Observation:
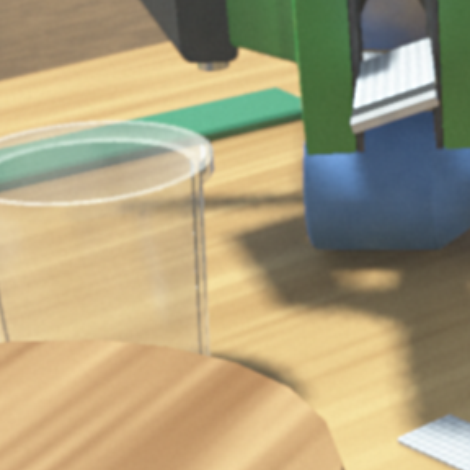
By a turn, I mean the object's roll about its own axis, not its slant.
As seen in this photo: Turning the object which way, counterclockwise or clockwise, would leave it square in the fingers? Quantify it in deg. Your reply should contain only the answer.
16.1° clockwise
